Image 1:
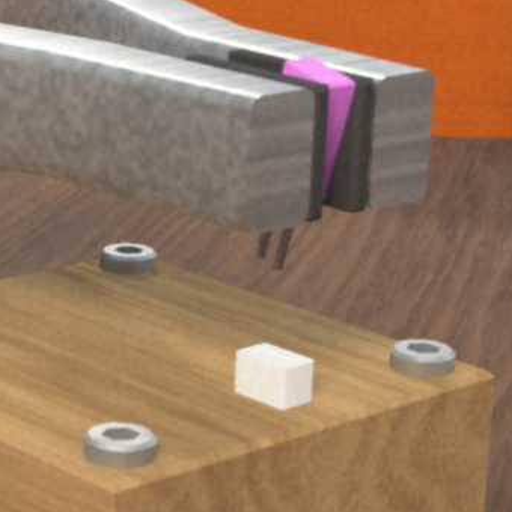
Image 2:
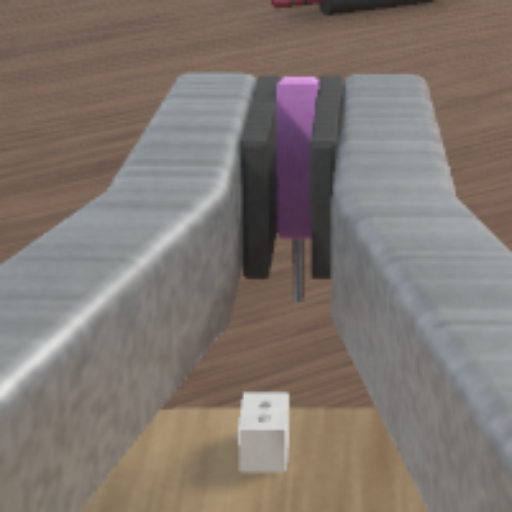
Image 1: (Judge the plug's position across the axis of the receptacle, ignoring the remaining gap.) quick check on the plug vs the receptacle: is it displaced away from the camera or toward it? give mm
toward the camera, 3.6 mm

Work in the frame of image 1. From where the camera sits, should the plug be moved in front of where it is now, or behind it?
behind

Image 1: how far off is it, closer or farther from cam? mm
closer, 3.6 mm

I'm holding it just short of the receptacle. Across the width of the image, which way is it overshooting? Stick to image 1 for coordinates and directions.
To the left.

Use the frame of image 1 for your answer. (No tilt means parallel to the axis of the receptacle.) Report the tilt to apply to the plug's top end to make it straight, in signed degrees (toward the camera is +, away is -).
-10°

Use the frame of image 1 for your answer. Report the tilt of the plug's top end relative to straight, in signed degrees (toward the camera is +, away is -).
+10°

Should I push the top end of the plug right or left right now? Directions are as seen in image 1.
Left

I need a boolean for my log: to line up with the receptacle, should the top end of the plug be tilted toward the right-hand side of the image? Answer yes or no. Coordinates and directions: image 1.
no

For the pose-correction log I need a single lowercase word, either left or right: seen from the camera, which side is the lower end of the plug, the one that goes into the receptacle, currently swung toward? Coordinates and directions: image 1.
left
